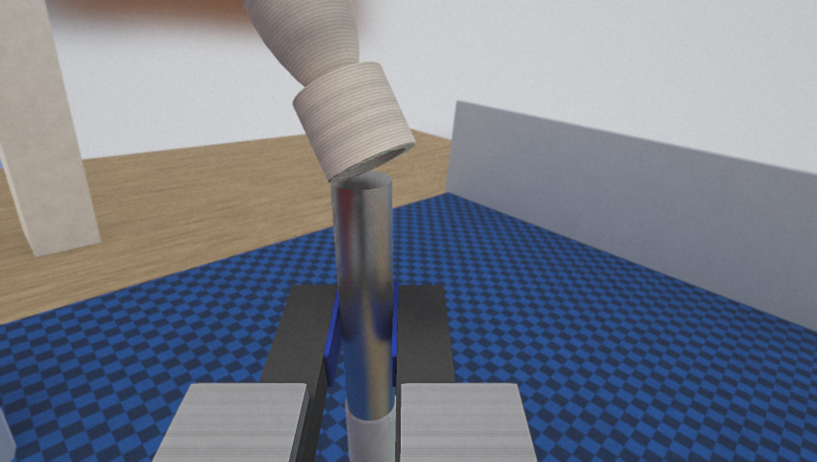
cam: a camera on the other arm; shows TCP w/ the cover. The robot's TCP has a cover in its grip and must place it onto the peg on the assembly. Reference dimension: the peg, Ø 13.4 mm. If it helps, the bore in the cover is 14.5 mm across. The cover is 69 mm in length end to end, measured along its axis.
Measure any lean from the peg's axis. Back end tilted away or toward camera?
away

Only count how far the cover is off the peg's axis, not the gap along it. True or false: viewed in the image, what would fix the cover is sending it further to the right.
False

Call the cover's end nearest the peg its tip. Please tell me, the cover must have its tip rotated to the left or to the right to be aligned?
To the left.

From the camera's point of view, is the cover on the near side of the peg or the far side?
The near side.

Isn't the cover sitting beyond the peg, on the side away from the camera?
No
